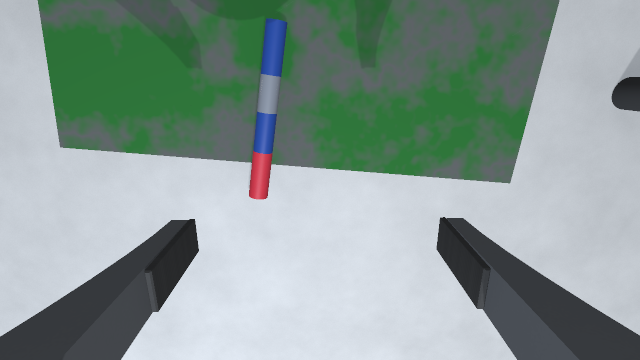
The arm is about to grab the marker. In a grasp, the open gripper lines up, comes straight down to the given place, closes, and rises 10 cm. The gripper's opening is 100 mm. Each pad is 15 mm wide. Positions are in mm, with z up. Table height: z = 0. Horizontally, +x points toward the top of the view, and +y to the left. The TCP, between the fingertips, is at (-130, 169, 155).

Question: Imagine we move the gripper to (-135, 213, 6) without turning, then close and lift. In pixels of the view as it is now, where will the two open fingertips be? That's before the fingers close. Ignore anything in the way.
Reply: (205, 159) and (324, 158)

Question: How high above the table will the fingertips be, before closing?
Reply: 6 mm

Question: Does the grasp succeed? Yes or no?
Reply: Yes

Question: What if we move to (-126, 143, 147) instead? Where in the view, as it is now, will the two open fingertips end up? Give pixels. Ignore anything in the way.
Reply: (263, 218) and (493, 216)

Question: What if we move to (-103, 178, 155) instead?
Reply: (167, 171) and (423, 170)

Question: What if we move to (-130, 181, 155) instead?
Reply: (169, 234) and (409, 233)

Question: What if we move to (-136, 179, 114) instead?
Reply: (206, 211) and (393, 209)
